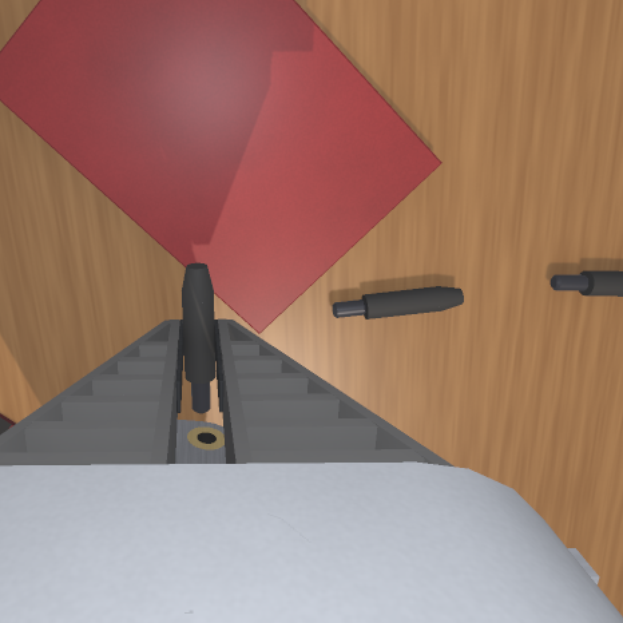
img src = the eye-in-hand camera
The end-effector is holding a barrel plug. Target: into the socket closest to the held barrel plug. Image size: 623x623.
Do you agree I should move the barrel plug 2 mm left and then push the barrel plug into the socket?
No. That move goes the wrong way. Tilt the barrel plug's tail end 7° right, pivoting on its leading end. Shift the barrel plug 2 mm right. Then guide it straight in.
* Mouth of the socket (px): (206, 438)
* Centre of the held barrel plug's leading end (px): (201, 410)
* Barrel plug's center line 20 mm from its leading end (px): (199, 347)
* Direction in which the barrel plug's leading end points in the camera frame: [0.03, 0.95, 0.32]
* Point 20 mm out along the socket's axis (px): (213, 378)
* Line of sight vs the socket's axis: 56°
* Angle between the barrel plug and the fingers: 90°
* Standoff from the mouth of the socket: 9 mm
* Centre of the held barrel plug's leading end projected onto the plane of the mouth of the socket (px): (198, 437)
